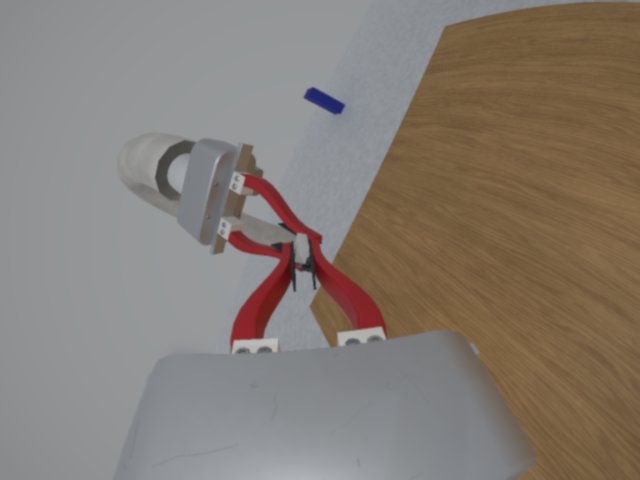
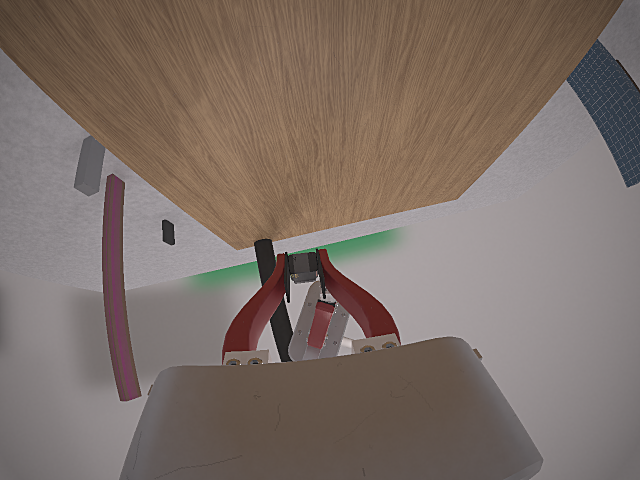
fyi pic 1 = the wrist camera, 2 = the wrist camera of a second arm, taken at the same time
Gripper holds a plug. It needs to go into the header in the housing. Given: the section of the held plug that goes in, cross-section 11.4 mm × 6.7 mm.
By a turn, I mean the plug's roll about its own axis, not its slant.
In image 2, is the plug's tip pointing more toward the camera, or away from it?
toward
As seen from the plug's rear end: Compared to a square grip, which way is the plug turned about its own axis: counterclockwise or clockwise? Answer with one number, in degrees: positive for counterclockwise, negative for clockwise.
-19
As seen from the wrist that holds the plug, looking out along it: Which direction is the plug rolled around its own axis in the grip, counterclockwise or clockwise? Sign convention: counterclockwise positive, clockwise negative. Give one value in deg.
-19
